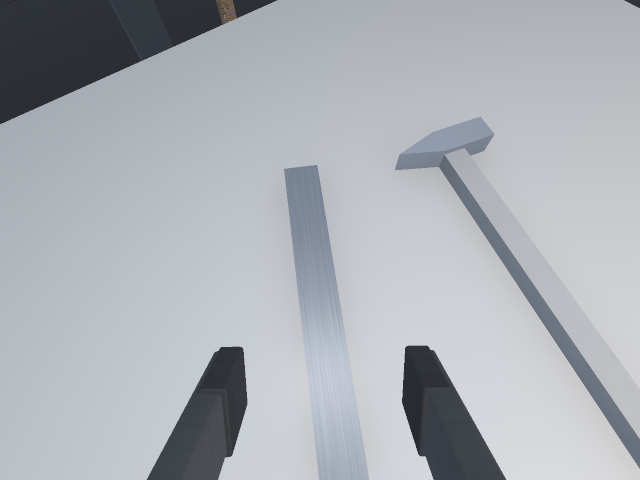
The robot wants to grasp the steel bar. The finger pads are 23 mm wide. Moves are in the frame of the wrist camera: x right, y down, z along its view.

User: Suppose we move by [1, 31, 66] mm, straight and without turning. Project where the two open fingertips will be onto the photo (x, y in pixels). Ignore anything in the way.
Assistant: [272, 385] and [377, 384]

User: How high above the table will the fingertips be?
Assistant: 15 mm

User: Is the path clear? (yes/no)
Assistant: yes
